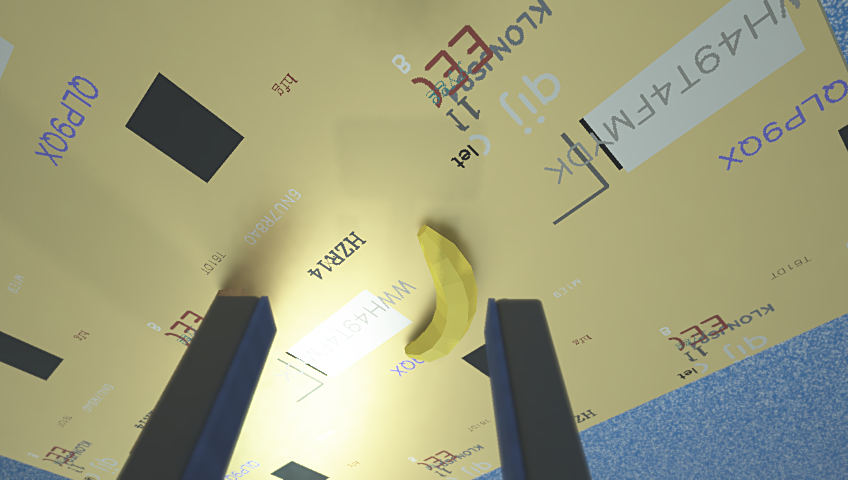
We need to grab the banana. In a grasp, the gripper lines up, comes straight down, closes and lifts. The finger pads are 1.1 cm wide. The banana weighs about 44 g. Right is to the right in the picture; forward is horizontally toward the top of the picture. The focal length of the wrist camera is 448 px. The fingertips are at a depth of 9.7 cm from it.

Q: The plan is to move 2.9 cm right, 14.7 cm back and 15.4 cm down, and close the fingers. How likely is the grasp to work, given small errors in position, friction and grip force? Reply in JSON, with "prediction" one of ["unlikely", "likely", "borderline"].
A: {"prediction": "likely"}

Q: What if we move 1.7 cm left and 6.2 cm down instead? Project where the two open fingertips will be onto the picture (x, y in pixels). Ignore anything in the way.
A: (273, 175) and (414, 176)

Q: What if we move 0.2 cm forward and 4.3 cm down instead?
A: (313, 202) and (471, 203)

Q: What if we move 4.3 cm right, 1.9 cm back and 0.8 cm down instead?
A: (462, 342) and (643, 344)

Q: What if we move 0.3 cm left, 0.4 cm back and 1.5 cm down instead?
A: (281, 280) and (466, 281)

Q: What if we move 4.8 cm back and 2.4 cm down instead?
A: (323, 365) and (466, 366)

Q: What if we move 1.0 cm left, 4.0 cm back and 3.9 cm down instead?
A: (298, 313) and (433, 314)

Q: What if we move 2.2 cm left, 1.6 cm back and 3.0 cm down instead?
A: (237, 276) and (396, 277)
